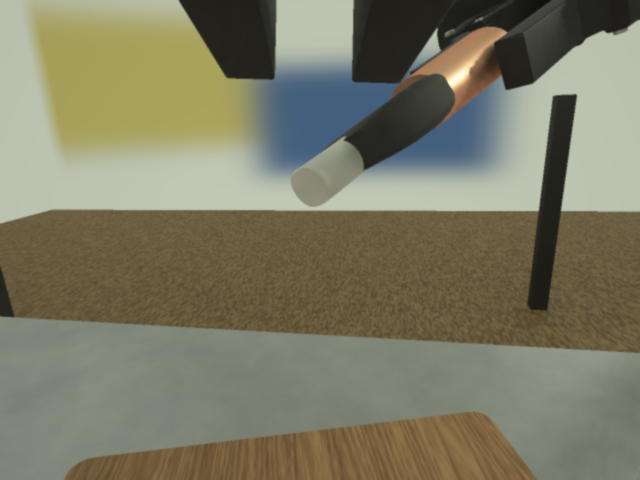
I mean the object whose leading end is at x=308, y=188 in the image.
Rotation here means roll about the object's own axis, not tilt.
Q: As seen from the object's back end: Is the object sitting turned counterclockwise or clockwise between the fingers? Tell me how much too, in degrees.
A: 15.0° clockwise
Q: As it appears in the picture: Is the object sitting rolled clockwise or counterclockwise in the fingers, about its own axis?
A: Counterclockwise
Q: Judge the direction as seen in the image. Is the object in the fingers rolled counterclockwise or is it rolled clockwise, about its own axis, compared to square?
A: Counterclockwise
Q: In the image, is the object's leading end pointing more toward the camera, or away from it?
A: Toward
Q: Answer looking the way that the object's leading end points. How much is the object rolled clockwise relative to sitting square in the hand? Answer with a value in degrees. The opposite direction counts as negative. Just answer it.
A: 15.0
